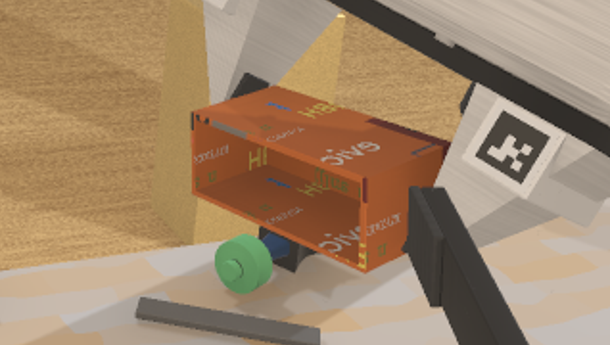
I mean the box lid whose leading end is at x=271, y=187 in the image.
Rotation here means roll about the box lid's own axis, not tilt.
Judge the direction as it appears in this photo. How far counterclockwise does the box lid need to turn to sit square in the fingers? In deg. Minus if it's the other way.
-15
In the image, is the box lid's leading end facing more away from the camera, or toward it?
Toward
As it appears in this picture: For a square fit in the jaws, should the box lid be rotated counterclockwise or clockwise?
Clockwise
